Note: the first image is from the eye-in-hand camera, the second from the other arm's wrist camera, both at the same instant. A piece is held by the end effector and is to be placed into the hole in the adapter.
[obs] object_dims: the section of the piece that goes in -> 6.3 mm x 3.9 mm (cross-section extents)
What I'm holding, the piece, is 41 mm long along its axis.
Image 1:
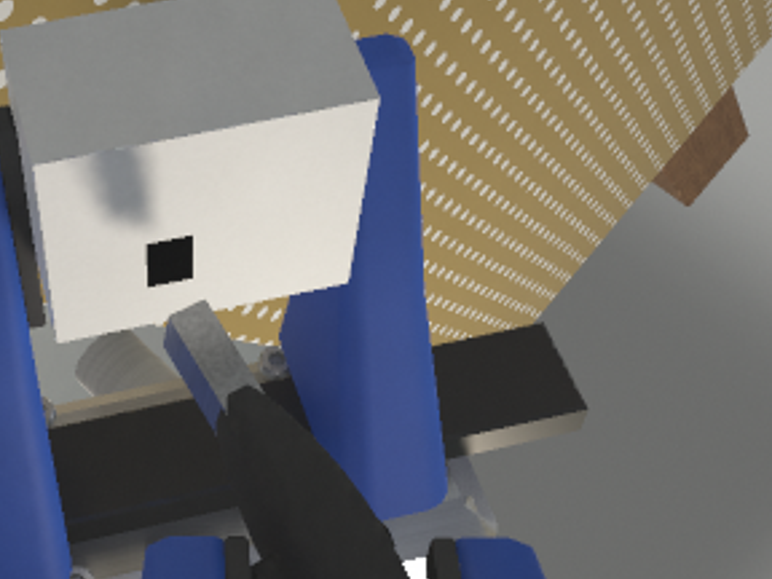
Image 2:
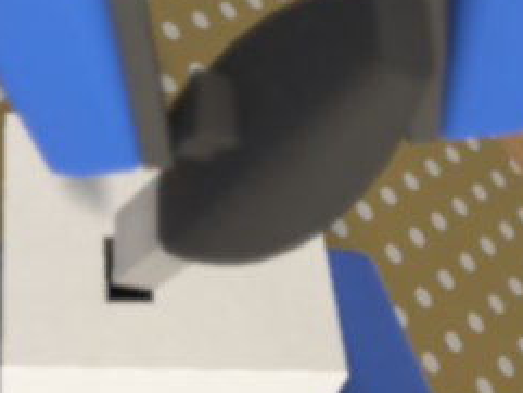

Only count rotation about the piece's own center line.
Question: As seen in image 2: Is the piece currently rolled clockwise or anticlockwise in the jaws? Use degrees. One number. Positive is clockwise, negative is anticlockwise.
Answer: 4.8
